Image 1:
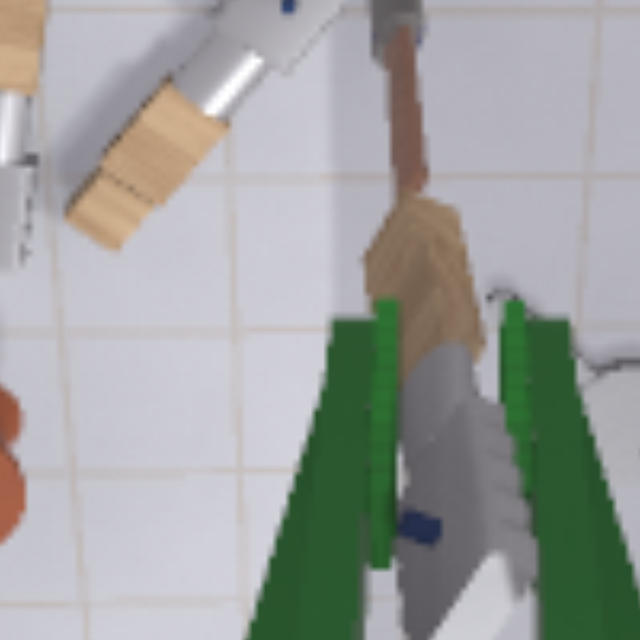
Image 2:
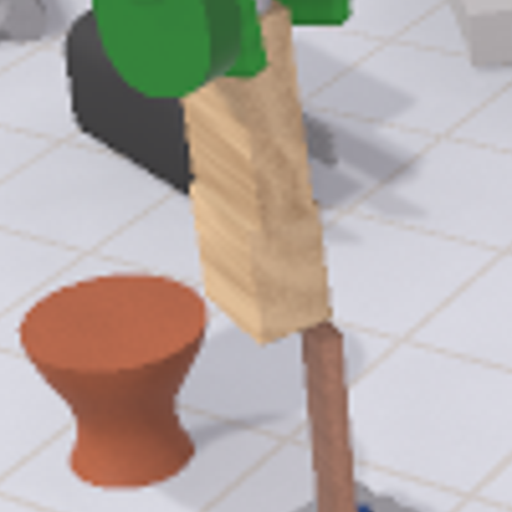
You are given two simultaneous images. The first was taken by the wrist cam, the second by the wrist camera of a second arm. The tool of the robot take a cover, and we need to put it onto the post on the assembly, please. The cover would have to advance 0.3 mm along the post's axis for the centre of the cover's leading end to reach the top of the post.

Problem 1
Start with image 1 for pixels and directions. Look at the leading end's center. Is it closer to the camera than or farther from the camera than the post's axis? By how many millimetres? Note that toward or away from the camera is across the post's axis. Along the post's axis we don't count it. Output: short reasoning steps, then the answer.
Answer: Image 1: leading end at (410, 234), post at (411, 190)
Image 2: leading end at (268, 308), post at (320, 326)
Let g be the gap along the axis, d the offset away from image 1's camera, and s the offset to the right in image 1
s ≈ -0.5 mm
In image 1 it looks 4.9 mm out along the axis: 0.47 g + 0.88 d = 4.9
In image 2 it looks 2.0 mm out along the axis: 0.86 g + 0.27 d - 0.43 s = 2.0
Solving: g = 0.4 mm, d = 5.4 mm
Answer: 5.4 mm farther

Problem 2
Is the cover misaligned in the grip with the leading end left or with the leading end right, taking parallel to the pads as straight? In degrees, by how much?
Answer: 6° left

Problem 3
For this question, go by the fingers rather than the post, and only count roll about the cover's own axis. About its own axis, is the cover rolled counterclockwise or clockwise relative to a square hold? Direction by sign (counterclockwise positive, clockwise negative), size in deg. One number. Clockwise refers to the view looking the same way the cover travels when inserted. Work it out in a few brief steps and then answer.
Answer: Across its leading end, its midline runs from (381, 222) to (438, 245)
Square in the fingers, that would run from (378, 235) to (441, 232)
So it's rolled about 28° clockwise
Answer: -28

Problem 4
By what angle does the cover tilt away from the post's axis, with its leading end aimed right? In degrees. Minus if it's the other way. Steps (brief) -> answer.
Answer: Leading end at (410, 234)
50 mm back along its center line: (456, 520)
If it were straight, that would be at (432, 518)
The difference has a component of 23.5 px right
At about 11.55 px/mm, that's 23.5 / 11.55 = 2.0 mm
Its back end leans asin(2.0 / 50) = 2° that way, so its leading end points left
Answer: -2
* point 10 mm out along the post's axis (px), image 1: (415, 234)
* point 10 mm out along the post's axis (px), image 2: (311, 222)
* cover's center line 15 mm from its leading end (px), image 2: (247, 154)
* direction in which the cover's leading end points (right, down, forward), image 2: [0.12, 0.86, 0.50]
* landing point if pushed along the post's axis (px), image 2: (269, 311)
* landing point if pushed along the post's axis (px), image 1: (410, 232)
